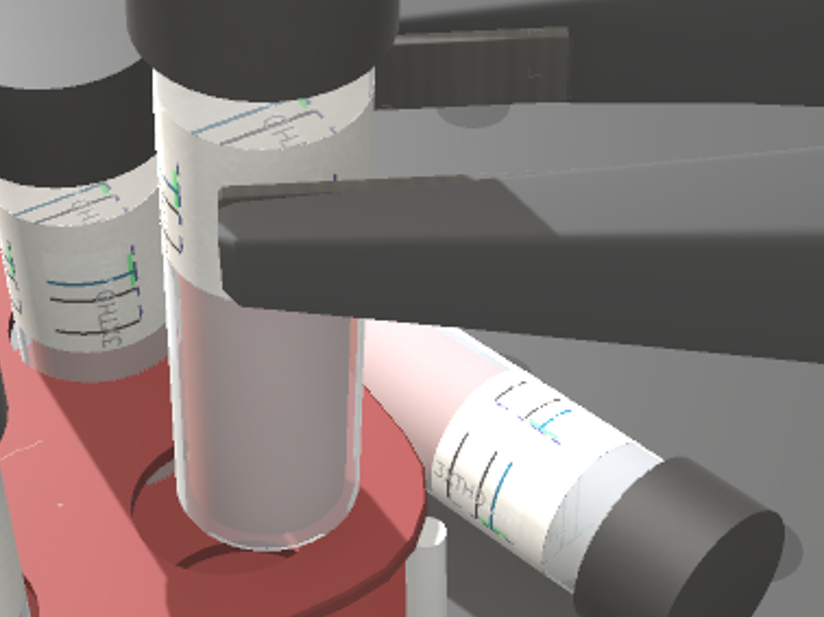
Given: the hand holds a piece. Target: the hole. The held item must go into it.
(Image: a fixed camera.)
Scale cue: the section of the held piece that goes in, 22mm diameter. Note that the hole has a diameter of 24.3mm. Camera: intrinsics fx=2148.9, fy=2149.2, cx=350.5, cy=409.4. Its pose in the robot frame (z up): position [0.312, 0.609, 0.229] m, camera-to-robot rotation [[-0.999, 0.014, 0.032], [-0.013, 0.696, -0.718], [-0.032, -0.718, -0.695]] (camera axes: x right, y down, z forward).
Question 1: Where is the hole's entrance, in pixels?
[230, 499]
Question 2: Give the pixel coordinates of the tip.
[267, 484]
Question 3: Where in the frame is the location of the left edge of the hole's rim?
[130, 509]
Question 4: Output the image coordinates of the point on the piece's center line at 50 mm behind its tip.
[264, 171]
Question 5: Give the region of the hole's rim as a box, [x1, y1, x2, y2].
[131, 430, 329, 574]
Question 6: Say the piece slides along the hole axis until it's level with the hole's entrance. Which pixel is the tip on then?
[269, 500]
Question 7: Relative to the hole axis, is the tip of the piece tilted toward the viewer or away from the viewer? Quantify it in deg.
Away, 4 degrees
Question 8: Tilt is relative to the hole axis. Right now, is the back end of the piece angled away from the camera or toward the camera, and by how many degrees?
Toward the camera, 4 degrees
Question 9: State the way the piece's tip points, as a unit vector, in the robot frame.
[0.05, -0.06, -1.00]
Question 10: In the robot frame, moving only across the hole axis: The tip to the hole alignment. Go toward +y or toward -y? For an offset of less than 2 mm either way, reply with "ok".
ok
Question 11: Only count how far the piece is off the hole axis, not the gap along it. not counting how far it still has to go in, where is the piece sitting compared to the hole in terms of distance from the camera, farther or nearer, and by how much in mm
nearer, 0.7 mm
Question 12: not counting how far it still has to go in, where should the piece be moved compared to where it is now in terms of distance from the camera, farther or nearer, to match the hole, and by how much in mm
farther, 0.7 mm
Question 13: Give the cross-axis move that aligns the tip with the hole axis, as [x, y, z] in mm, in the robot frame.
[4.7, -0.2, 0.0]
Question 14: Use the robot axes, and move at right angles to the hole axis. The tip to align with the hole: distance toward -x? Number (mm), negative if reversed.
-4.7
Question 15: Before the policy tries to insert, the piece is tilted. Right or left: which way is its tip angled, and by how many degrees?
Left, 3 degrees
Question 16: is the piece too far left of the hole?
no
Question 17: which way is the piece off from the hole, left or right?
right
